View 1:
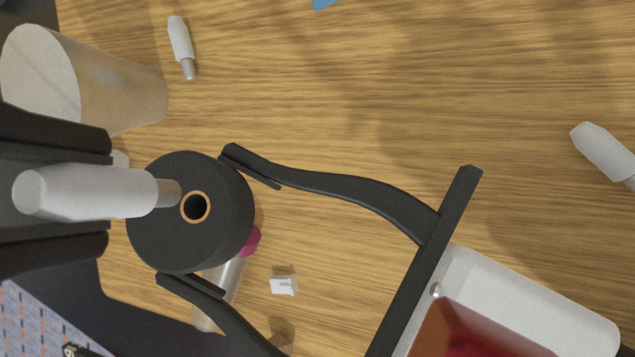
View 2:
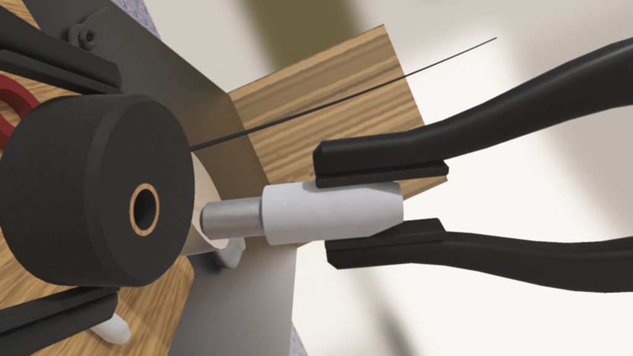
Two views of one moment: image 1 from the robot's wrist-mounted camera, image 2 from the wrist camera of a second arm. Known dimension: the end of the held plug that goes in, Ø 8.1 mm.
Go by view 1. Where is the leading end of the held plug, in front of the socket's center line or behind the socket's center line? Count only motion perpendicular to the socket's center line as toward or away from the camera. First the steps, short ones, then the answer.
View 1: tip at [172, 193], socket at [195, 206]
View 2: tip at [205, 221], socket at [145, 209]
Let g be the gap along the axis, d the offset away from view 1's camera, and s the offset downward in view 1
s ≈ -3.2 mm
In view 1 it looks 7.1 mm out along the axis: 0.51 g + 0.86 d + 0.02 s = 7.1
In view 2 it looks 11.5 mm out along the axis: 0.87 g + 0.46 d - 0.2 s = 11.5
Solving: g = 11.8 mm, d = 1.4 mm
Answer: Behind

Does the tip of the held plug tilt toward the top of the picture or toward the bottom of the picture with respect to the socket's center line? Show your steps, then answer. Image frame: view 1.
Tip at [172, 193]
30 mm back along its center line: [83, 192]
If it were straight, that would be at [87, 179]
The difference has a component of 14.1 px toward the bottom of the picture
At about 4.69 px/mm, that's 14.1 / 4.69 = 3.0 mm
Its back end leans asin(3.0 / 30) = 6° that way, so its tip points toward the top of the picture
Answer: Up

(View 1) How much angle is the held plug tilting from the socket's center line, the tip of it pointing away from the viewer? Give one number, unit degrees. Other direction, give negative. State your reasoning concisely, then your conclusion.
If it were straight, the held plug would be seen about 35° from end-on
It's seen about 36° from end-on
Its back end leans 36 - 35 = 1° away from the viewer, so its tip points toward the viewer
Answer: -1

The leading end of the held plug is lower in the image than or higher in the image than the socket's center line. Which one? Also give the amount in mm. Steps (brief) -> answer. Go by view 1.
Tip at [172, 193], socket at [195, 206]
Gap along the axis ≈ 12.0 mm
Pushed straight in, it lands at [193, 196]
Its miss has a component of 9.8 px toward the top of the picture
Scale that way ≈ 3.03 px/mm
Offset = 9.8 / 3.03 = 3.2 mm
Answer: Higher, 3.2 mm

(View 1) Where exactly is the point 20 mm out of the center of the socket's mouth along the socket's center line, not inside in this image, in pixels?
[155, 202]

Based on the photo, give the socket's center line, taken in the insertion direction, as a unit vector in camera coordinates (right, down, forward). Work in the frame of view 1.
[0.20, 0.14, 0.97]

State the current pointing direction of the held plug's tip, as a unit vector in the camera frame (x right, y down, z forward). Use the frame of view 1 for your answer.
[0.23, 0.05, 0.97]

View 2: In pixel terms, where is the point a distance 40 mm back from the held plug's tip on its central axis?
[394, 202]

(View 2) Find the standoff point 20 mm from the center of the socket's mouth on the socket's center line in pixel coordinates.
[239, 209]

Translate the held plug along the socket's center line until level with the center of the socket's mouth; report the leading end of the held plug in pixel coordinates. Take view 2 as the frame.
[150, 221]

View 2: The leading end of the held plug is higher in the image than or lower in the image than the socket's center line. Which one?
Lower

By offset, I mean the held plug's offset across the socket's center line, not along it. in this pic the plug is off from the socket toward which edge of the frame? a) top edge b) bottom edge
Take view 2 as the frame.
b
